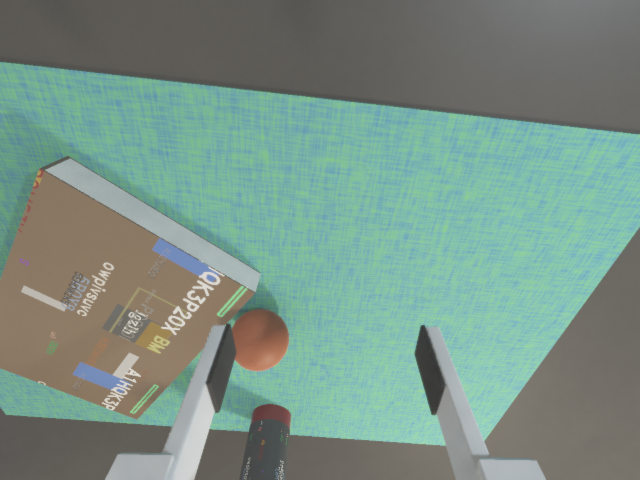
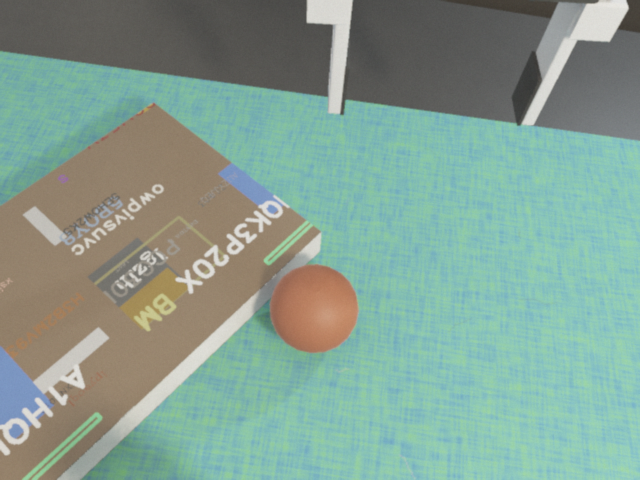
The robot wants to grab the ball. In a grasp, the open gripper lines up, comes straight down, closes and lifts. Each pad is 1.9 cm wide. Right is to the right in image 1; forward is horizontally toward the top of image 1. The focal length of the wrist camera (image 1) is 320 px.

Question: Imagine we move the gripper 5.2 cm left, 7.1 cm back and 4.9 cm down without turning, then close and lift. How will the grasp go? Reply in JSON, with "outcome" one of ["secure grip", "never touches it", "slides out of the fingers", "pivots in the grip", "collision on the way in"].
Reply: {"outcome": "slides out of the fingers"}

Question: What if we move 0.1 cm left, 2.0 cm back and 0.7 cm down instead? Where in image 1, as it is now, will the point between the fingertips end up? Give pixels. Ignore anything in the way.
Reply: [323, 356]

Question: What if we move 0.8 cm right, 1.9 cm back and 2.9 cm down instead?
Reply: [339, 321]
